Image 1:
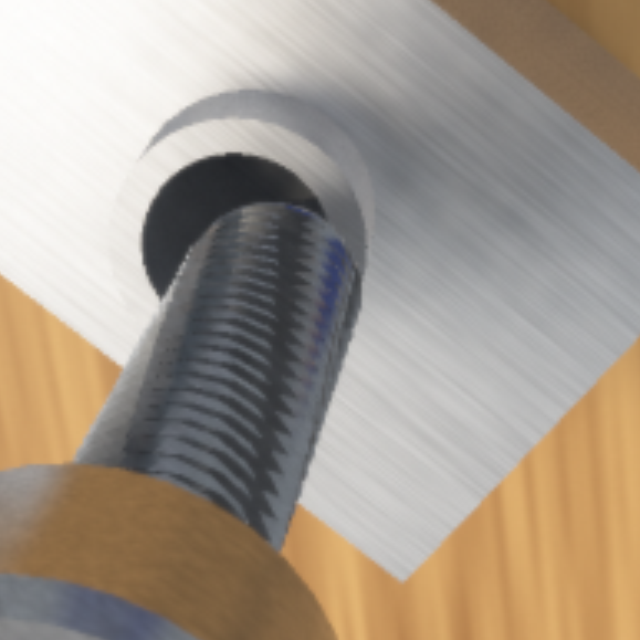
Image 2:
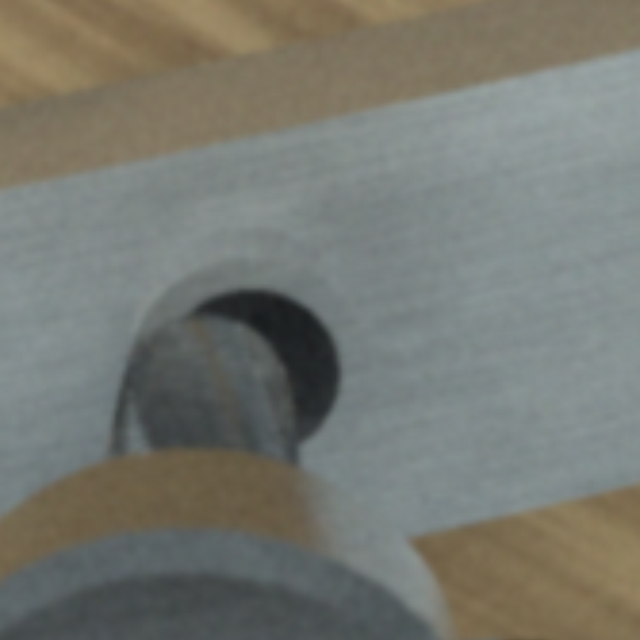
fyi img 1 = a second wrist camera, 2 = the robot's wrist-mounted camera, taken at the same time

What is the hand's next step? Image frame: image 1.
Swing the gripped piece's tail end 4.2° closer to the camera, pivoting on its leading end. Move the gripped piece 4.3 mm left and 1.3 mm closer to the camera. Then guide it straight in.
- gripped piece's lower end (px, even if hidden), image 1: (274, 284)
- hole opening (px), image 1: (236, 248)
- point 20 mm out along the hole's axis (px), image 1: (205, 319)
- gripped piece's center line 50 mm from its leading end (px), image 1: (156, 553)
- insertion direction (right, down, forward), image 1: [0.16, -0.41, 0.90]
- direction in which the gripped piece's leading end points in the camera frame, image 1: [0.21, -0.46, 0.86]
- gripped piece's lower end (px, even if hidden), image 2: (204, 392)
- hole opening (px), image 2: (250, 376)
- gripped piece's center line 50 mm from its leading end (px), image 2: (197, 590)
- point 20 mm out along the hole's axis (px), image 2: (257, 453)
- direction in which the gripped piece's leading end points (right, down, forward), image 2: [0.01, -0.06, 1.00]
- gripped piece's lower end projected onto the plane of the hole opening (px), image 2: (204, 386)
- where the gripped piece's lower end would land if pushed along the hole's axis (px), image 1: (276, 278)
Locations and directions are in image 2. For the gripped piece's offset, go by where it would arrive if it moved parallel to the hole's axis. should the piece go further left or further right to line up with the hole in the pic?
further right
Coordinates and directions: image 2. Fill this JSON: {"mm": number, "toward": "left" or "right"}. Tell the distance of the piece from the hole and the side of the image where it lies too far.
{"mm": 4.4, "toward": "left"}
